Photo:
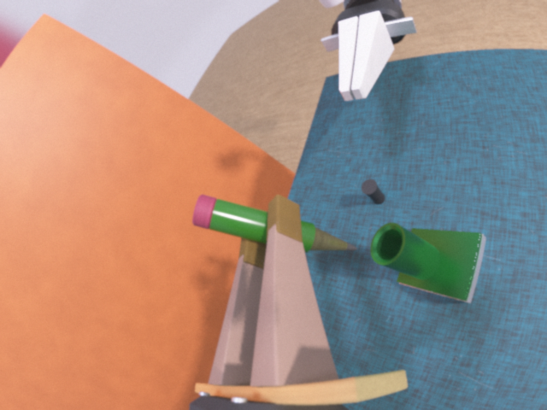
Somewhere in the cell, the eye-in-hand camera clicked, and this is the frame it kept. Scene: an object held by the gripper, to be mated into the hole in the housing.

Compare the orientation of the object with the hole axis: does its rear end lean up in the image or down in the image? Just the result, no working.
Down
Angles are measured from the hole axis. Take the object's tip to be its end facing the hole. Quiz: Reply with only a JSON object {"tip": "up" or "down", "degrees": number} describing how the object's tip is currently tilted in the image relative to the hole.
{"tip": "up", "degrees": 9}
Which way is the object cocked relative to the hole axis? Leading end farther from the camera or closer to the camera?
Closer
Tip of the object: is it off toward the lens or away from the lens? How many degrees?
Toward the lens, 10°
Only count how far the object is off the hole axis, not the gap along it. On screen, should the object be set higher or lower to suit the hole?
higher
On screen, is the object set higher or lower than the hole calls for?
lower
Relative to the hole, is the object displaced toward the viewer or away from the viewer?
Away from the viewer
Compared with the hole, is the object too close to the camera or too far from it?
Too far
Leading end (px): [356, 248]
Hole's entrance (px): [386, 243]
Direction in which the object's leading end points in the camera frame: [0.95, 0.26, 0.19]
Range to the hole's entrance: 14.7 cm
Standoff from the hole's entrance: 1 mm
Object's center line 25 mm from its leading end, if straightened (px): [328, 237]
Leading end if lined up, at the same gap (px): [385, 242]
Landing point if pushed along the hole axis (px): [357, 249]
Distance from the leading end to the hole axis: 25 mm
